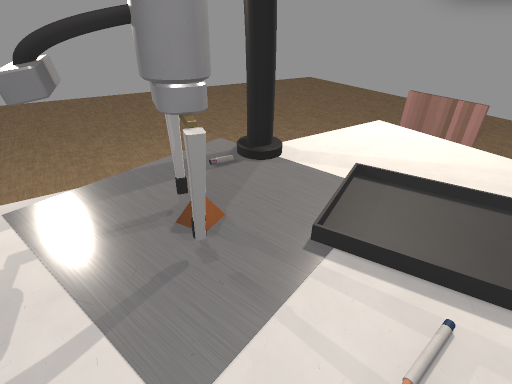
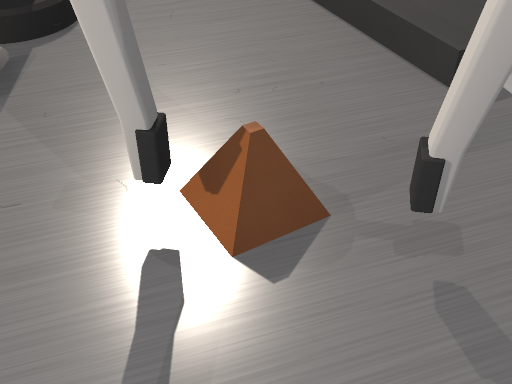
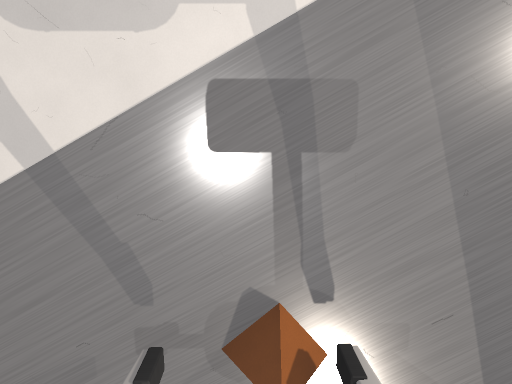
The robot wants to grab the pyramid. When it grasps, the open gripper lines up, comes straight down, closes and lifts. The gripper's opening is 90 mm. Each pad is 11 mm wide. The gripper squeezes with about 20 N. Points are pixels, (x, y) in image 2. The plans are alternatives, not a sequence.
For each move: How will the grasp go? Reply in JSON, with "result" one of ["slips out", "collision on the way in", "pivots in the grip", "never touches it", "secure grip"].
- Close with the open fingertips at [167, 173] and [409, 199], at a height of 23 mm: {"result": "slips out"}
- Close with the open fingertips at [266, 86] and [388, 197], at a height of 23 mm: {"result": "never touches it"}
